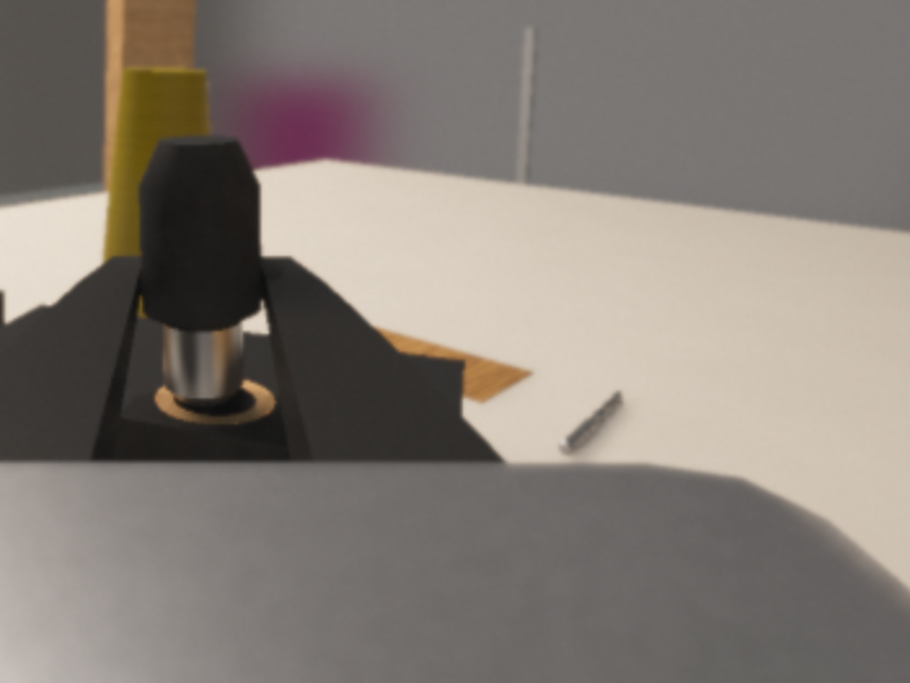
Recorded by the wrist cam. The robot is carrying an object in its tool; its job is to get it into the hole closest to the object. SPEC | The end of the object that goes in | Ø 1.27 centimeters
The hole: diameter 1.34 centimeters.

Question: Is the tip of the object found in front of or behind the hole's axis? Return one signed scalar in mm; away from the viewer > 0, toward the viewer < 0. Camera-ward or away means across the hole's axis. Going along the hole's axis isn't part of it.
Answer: -1.3
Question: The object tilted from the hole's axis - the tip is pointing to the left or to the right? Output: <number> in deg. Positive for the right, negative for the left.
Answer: 3
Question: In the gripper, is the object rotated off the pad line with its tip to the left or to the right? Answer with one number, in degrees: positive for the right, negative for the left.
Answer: 1
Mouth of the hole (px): (215, 398)
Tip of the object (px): (204, 394)
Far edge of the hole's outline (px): (215, 382)
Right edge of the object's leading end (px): (232, 393)
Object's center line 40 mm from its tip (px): (198, 142)
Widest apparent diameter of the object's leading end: 56 px
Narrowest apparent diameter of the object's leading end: 22 px
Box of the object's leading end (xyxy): [176, 383, 232, 405]
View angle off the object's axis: 68 degrees
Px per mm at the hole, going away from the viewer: 2.5
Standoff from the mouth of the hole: 1.3 mm
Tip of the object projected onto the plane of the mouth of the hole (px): (204, 401)
